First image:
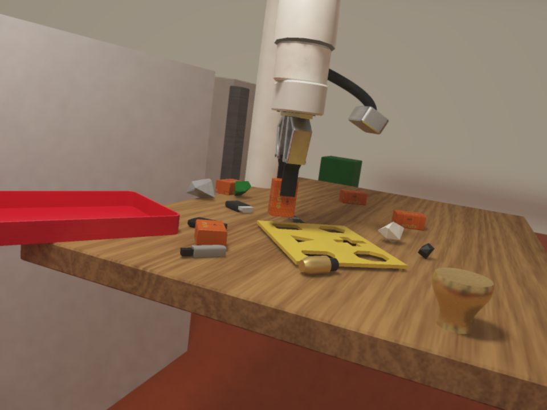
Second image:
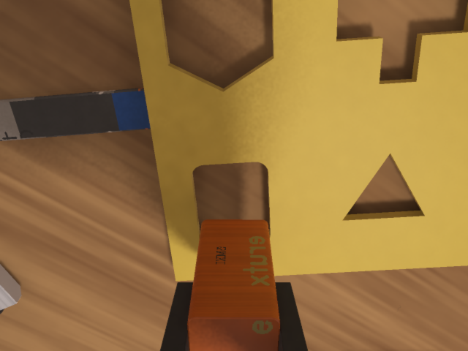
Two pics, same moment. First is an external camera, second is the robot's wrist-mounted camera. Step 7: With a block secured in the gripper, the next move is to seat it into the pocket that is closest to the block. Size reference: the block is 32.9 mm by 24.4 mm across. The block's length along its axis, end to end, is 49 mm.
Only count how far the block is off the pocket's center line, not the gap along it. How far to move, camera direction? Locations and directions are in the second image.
12.0 mm toward the camera.

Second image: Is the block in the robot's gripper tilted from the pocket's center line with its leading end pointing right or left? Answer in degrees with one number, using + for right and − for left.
0

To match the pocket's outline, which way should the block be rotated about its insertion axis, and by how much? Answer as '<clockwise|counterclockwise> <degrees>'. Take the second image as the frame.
counterclockwise 4
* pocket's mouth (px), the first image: [287, 226]
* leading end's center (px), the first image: [280, 214]
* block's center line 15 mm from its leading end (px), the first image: [281, 204]
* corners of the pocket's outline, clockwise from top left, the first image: [271, 223], [296, 224], [303, 230], [276, 228]
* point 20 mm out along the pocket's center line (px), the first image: [289, 212]
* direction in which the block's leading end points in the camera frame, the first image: [-0.13, 0.98, 0.17]
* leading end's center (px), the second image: [234, 256]
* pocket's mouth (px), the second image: [232, 206]
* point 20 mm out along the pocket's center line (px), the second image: [232, 235]
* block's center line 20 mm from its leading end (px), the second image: [234, 292]
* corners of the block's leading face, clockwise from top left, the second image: [201, 218], [268, 219], [265, 290], [204, 289]
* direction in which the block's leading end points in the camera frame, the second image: [0.01, -0.44, 0.90]
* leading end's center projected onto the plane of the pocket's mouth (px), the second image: [234, 231]
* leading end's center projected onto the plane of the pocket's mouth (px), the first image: [278, 226]

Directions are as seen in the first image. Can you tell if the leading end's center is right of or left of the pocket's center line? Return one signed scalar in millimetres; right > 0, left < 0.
-11.4

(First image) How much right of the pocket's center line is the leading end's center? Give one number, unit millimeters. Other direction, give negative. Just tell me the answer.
-11.4

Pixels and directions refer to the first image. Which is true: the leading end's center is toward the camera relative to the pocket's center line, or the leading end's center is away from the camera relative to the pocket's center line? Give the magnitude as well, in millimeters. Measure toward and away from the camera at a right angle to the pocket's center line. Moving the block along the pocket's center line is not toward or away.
3.9 mm toward

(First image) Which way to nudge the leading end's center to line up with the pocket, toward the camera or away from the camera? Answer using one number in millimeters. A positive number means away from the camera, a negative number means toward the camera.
3.9
